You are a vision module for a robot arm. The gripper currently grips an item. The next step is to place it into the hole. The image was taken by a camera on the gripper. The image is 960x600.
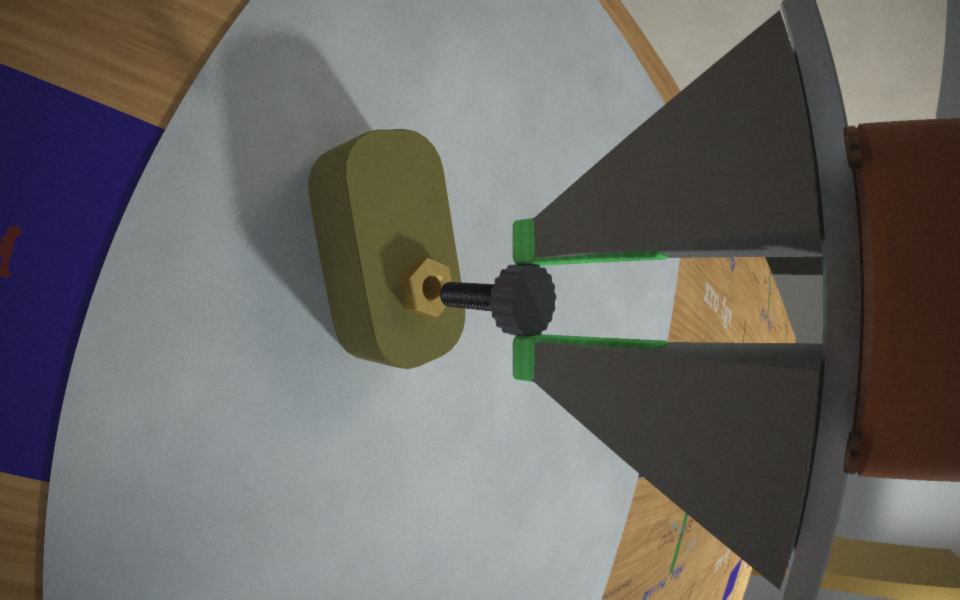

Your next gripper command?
Move the item 1.5 mm toward the top of the picture and 5.0 mm further from the camera. Then guide it straight in.
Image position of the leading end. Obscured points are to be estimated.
(448, 294)
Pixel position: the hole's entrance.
(433, 287)
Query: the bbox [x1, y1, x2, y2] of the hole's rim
[424, 275, 442, 300]
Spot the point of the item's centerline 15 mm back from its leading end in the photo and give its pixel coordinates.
(497, 298)
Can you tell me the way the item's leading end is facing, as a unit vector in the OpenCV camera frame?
[-0.72, -0.06, 0.69]
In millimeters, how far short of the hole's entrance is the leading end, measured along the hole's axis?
11.4 mm
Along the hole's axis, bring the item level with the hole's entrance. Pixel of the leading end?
(418, 293)
